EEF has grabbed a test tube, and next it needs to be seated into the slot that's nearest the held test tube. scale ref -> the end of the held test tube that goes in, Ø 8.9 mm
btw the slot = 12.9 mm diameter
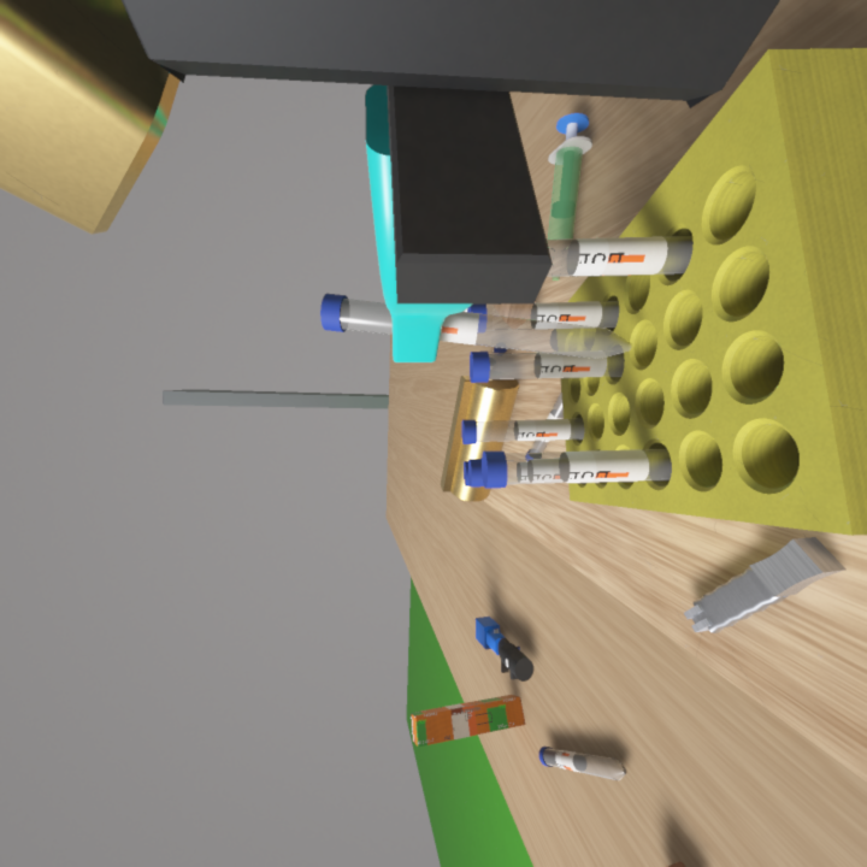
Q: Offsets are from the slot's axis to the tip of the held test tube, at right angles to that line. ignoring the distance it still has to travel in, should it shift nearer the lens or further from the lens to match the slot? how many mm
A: further from the lens, 5.5 mm
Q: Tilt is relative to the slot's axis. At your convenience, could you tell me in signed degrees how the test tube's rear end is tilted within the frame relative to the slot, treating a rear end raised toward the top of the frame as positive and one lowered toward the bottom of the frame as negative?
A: +8°
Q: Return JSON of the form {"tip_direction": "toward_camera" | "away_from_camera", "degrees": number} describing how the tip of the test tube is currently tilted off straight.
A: {"tip_direction": "toward_camera", "degrees": 6}
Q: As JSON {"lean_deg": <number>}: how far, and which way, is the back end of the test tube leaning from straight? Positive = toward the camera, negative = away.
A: {"lean_deg": -6}
